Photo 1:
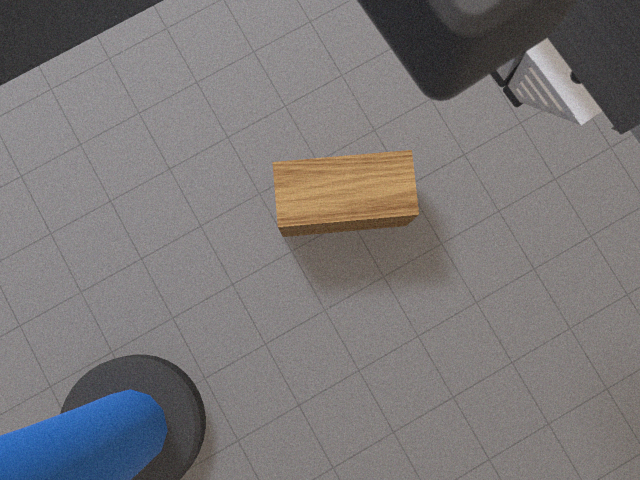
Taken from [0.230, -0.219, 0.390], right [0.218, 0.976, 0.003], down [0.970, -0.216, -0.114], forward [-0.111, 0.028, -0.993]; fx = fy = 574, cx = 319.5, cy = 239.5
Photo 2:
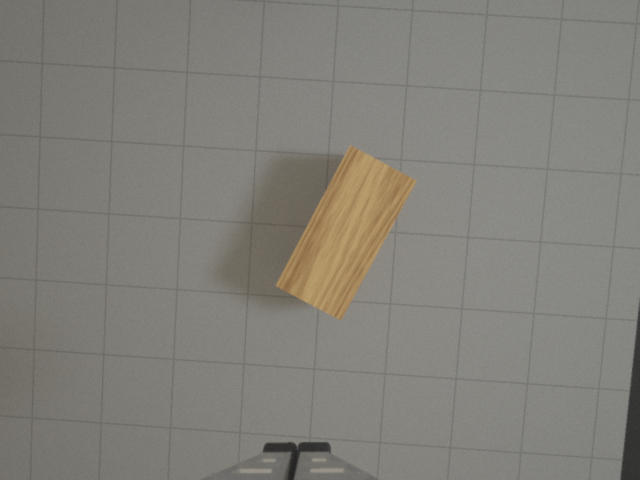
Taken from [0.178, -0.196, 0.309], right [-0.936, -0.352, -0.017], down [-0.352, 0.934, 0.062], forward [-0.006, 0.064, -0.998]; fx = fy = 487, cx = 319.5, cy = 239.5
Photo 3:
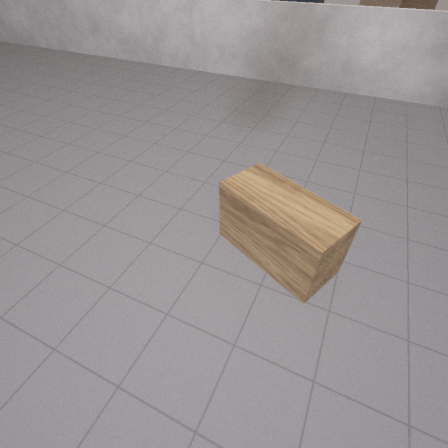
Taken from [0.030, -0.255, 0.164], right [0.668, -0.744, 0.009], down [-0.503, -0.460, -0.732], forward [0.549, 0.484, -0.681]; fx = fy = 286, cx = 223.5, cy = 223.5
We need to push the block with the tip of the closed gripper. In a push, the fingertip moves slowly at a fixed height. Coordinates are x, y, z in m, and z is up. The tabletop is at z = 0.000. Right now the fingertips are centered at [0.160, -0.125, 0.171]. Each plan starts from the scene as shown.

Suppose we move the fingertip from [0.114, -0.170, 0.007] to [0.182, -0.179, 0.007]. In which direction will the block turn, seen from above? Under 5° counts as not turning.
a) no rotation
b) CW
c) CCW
b

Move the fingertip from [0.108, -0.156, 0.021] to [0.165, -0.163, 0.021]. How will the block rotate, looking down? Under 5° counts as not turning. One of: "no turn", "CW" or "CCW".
CW

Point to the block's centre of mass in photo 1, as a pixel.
[343, 196]

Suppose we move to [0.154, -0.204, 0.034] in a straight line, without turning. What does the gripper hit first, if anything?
The block

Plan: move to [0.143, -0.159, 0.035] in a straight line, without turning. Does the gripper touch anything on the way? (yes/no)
yes

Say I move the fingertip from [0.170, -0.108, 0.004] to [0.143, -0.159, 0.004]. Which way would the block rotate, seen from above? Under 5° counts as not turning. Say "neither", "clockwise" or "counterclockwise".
counterclockwise
